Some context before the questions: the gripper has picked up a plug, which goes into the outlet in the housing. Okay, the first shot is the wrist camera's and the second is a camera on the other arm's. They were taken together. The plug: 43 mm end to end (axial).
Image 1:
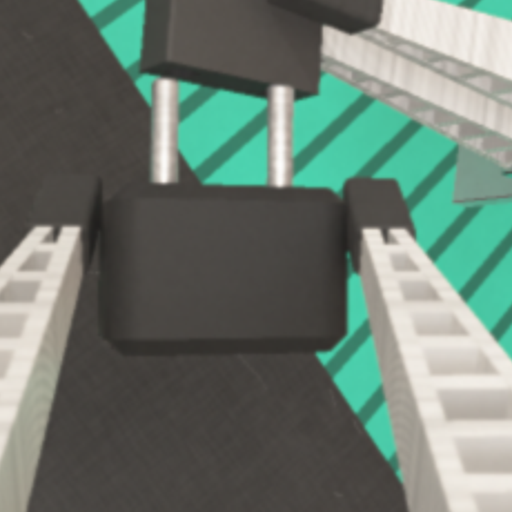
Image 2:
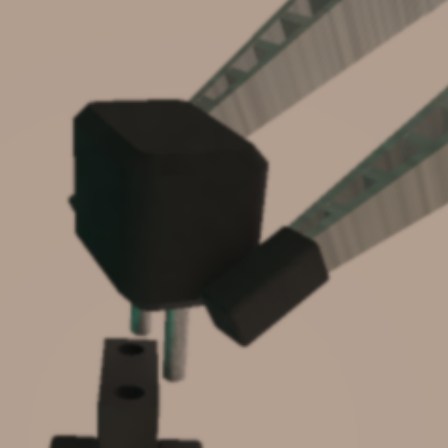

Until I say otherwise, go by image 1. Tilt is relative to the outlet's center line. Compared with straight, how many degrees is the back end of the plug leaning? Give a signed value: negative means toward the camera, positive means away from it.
+3°
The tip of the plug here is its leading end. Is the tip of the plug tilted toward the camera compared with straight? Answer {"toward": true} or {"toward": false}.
{"toward": true}
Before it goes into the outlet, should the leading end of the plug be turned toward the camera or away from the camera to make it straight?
away
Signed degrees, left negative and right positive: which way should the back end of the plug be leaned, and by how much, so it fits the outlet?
-4°
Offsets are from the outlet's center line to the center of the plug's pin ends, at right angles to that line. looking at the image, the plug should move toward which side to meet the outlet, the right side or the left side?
the right side
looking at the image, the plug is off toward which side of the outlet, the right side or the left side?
the left side
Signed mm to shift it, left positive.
-1.2 mm
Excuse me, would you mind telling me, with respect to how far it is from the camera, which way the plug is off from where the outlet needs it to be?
Too near the camera
